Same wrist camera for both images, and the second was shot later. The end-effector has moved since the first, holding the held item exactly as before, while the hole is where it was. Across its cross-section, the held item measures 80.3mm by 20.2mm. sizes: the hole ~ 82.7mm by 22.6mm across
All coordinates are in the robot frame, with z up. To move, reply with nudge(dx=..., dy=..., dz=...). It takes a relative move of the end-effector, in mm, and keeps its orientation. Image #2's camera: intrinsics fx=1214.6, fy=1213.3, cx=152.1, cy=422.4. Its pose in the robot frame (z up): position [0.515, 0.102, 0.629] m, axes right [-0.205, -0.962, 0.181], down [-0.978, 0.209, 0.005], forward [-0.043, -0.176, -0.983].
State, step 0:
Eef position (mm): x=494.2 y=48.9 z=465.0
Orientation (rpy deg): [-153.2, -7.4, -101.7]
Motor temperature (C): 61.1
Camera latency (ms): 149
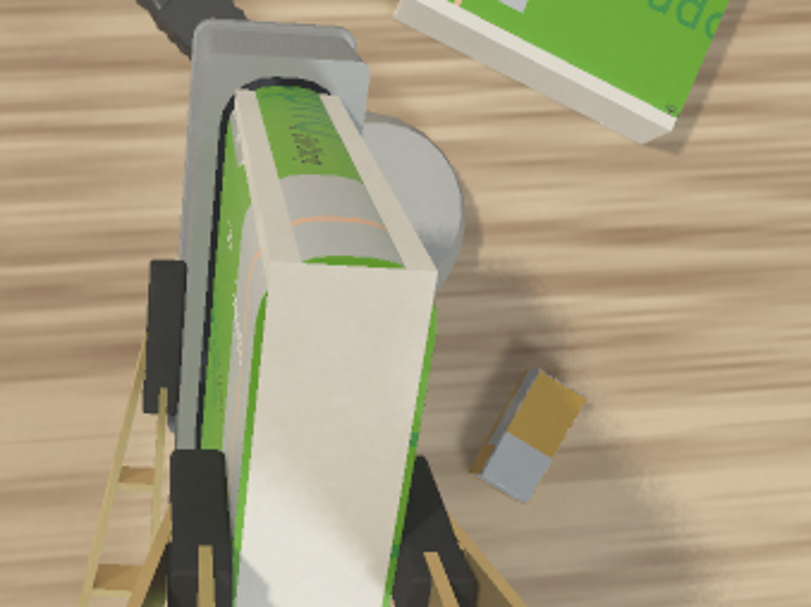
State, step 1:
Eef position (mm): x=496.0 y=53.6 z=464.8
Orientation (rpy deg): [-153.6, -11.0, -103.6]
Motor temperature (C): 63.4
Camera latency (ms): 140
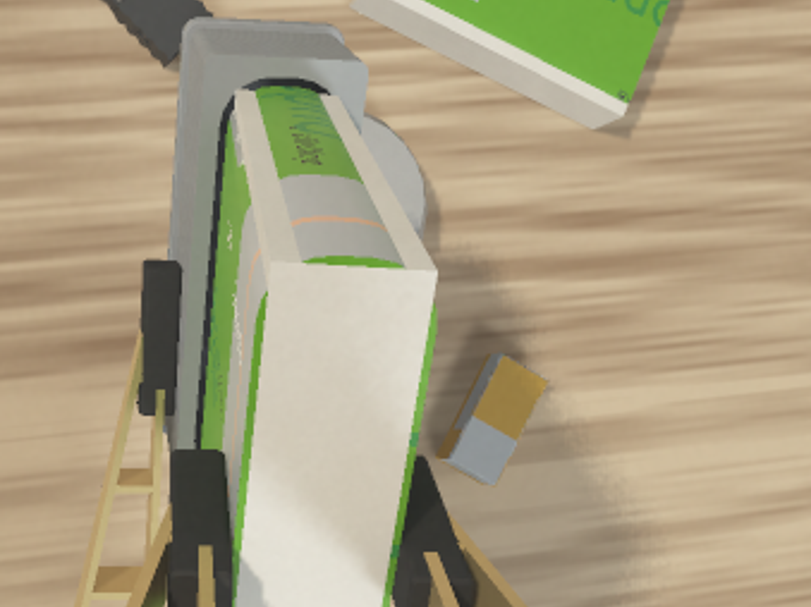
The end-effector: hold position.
nudge(dx=0.0, dy=0.0, dz=0.0)
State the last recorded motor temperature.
63.4 C
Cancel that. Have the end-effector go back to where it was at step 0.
nudge(dx=-1.8, dy=-4.7, dz=0.2)
